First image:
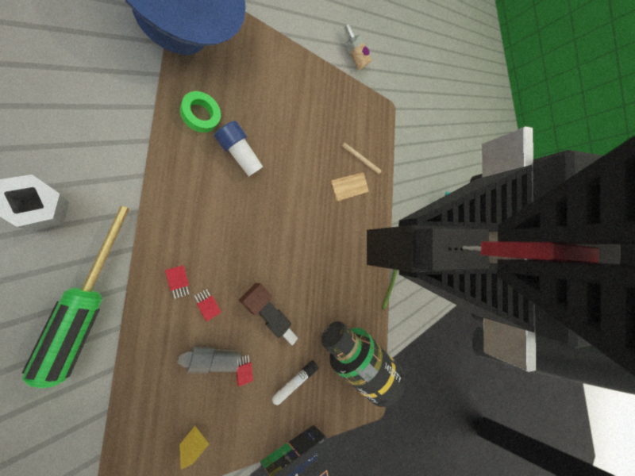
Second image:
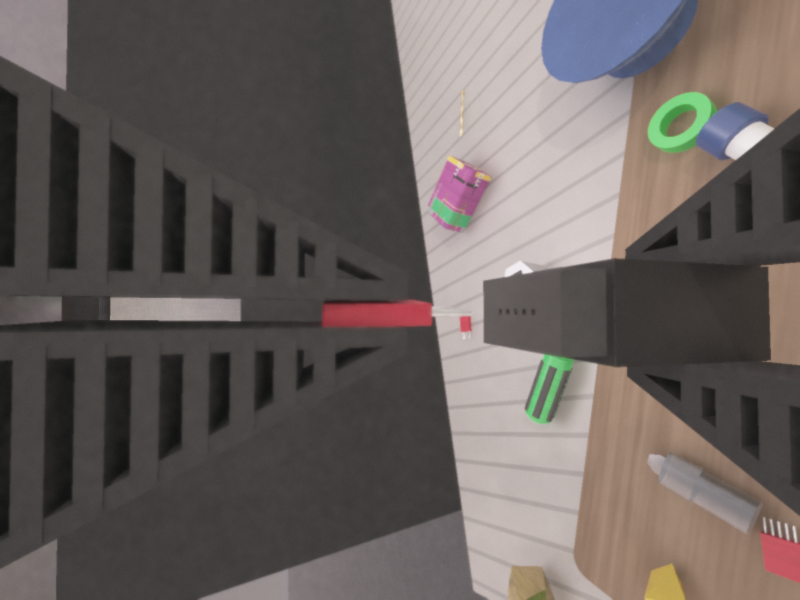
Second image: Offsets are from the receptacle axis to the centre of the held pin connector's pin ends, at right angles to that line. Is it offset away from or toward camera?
Away

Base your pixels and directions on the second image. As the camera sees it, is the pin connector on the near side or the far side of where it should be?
the far side

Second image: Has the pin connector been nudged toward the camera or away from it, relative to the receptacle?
Away from it

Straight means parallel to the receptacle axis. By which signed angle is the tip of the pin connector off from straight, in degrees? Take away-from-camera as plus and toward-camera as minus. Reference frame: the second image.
-2.5°

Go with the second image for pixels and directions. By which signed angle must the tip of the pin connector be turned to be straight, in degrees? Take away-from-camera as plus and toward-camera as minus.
+2.5°

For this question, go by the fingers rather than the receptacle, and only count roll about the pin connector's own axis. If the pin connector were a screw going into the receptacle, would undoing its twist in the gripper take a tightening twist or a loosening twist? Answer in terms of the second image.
It would take a loosening twist of 3.0 degrees.

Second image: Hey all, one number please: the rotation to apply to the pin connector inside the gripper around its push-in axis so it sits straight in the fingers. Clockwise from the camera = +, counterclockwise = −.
-3.0°

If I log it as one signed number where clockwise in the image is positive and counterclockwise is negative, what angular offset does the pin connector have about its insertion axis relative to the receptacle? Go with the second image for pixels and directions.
4.4°

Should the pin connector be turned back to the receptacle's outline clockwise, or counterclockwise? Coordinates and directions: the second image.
counterclockwise
